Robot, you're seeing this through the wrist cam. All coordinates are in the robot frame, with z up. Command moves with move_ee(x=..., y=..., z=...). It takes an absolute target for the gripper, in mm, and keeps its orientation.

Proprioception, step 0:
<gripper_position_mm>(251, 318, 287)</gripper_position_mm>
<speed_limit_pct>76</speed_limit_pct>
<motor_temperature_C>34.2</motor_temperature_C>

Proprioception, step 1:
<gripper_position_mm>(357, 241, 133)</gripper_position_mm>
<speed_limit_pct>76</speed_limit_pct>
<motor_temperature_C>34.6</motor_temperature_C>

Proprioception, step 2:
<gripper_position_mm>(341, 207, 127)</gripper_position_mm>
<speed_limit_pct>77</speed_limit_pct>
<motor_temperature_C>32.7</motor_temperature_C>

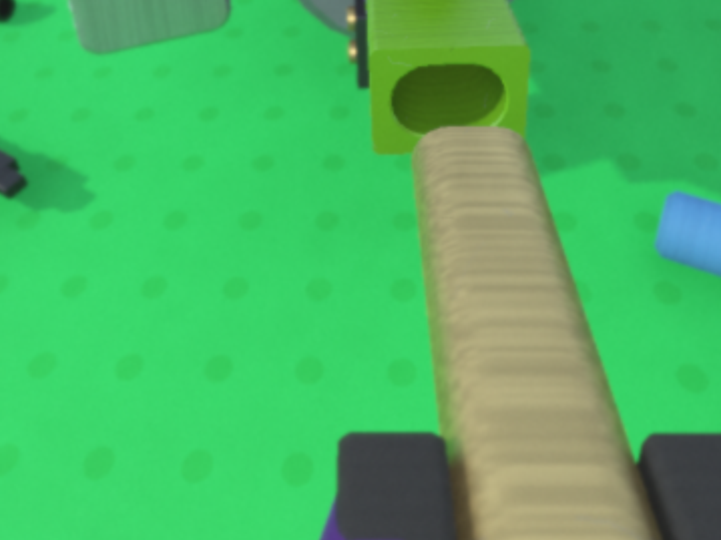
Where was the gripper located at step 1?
(357, 241, 133)
